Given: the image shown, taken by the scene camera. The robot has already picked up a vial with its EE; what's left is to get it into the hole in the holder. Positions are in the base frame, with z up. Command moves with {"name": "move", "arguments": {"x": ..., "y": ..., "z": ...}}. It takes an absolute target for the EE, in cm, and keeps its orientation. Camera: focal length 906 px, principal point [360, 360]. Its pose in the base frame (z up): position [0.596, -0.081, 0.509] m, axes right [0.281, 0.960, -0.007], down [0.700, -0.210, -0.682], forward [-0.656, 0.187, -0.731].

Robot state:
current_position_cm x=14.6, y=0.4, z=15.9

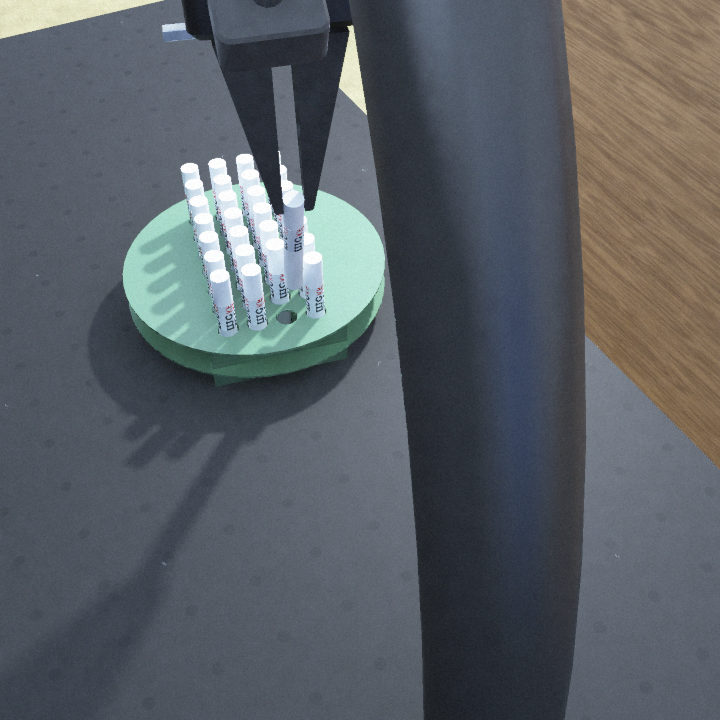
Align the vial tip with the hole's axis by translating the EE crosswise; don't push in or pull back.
{"name": "move", "arguments": {"x": 14.1, "y": -0.2, "z": 15.9}}
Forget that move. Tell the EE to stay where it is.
{"name": "move", "arguments": {"x": 14.6, "y": 0.4, "z": 15.9}}
